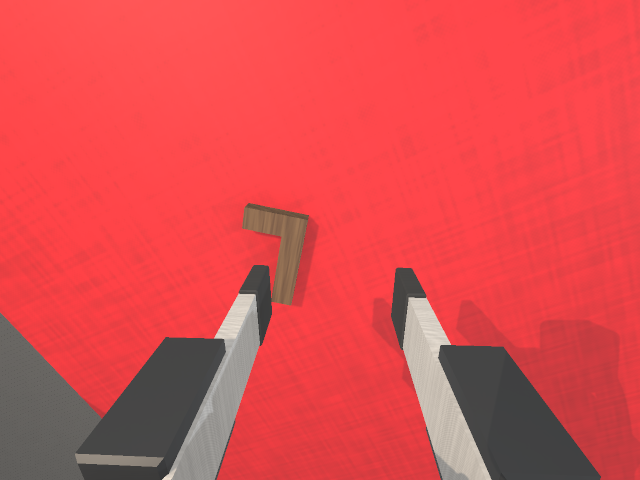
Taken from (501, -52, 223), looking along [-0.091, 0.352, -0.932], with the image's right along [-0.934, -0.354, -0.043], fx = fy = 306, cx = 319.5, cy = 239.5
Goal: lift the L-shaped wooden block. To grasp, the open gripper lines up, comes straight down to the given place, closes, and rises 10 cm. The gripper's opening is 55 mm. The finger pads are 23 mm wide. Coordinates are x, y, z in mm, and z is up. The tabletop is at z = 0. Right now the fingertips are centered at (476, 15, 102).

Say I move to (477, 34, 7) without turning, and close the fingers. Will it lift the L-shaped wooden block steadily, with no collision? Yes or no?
No

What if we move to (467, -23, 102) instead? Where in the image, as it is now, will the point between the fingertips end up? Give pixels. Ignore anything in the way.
(385, 222)

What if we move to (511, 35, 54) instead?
(266, 258)

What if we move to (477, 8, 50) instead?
(334, 236)

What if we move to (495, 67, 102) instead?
(257, 361)

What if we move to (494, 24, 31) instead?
(301, 238)

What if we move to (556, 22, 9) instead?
(224, 195)

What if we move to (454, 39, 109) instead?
(357, 355)

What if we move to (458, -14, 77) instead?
(386, 229)
